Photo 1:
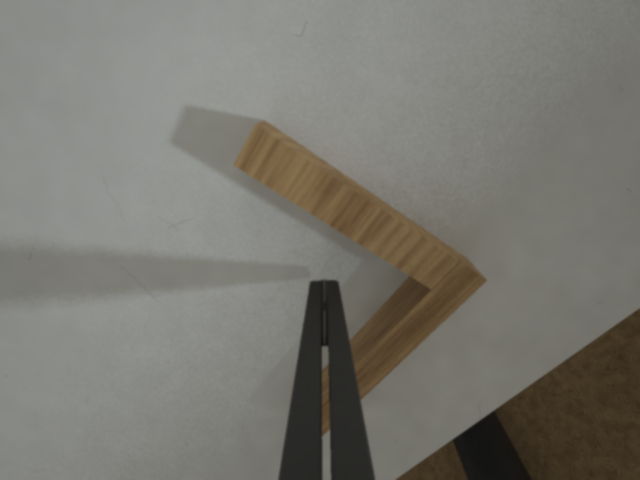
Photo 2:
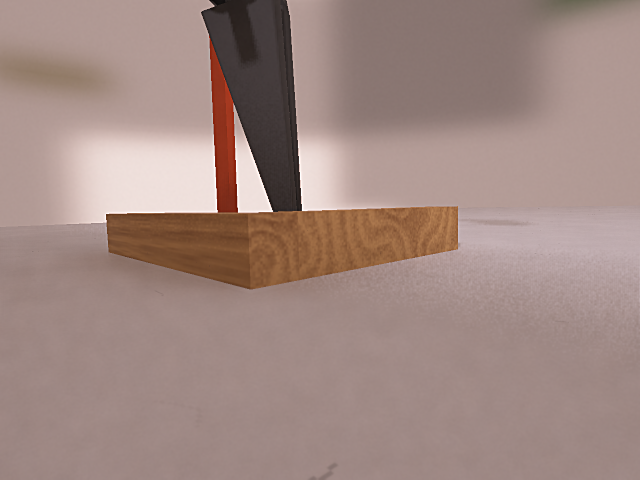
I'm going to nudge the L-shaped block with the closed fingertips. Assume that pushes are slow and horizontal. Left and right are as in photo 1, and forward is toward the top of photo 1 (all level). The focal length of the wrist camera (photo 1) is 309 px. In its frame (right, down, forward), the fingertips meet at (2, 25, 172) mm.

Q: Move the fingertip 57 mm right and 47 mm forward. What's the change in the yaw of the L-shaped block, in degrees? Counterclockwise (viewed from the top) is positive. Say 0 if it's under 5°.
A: -12

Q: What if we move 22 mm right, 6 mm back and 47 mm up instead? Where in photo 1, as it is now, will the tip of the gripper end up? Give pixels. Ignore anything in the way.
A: (376, 356)
